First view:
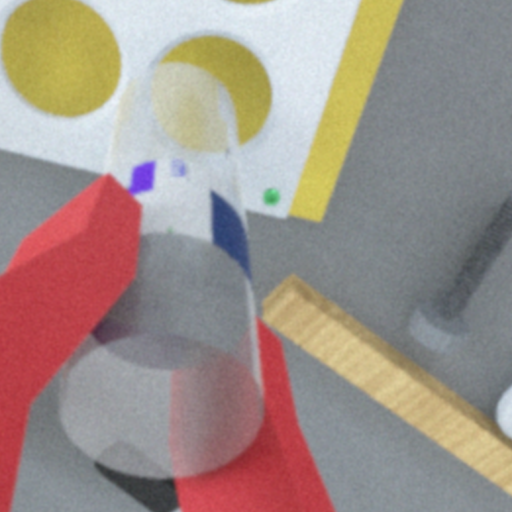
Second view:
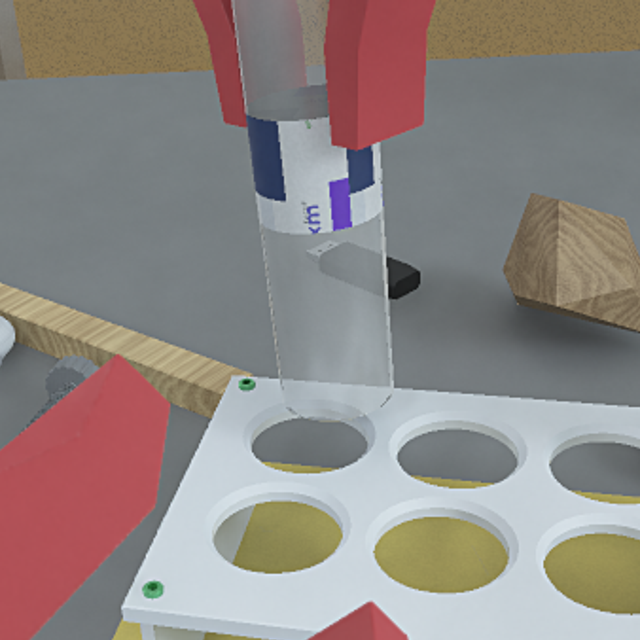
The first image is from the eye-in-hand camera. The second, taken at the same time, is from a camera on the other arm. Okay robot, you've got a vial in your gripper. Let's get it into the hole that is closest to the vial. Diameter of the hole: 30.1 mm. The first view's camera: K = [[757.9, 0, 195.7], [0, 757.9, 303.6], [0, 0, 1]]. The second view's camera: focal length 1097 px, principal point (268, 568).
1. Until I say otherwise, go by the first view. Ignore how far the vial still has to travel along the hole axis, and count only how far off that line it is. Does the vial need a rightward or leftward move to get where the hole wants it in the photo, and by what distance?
Rightward, 7.0 mm

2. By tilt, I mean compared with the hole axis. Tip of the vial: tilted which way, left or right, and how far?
5° to the left

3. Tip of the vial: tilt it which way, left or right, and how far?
5° to the right

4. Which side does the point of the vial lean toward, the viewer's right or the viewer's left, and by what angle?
The viewer's left, 5°

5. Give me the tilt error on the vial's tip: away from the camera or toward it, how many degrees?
Toward the camera, 3°

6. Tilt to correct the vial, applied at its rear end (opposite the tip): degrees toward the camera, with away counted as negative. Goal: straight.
3°

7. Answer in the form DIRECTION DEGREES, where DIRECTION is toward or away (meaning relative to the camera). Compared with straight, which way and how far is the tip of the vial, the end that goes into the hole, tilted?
toward 3

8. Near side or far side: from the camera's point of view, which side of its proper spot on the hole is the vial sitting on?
Far side

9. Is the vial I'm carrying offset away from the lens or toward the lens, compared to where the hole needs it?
It's offset away from the lens.
